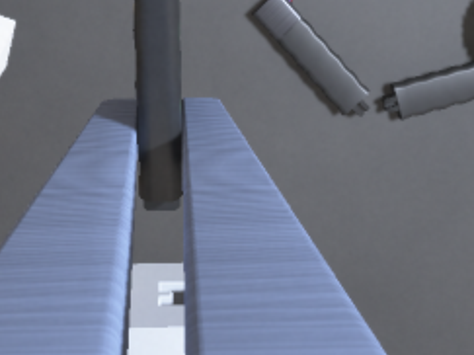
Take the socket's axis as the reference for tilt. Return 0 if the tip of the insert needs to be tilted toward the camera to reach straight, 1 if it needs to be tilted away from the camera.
0
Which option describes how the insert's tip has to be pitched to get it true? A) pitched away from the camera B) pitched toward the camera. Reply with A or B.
B
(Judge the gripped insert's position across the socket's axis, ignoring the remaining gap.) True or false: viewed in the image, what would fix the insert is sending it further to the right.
True
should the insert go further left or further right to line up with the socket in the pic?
further right
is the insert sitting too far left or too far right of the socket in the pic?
too far left
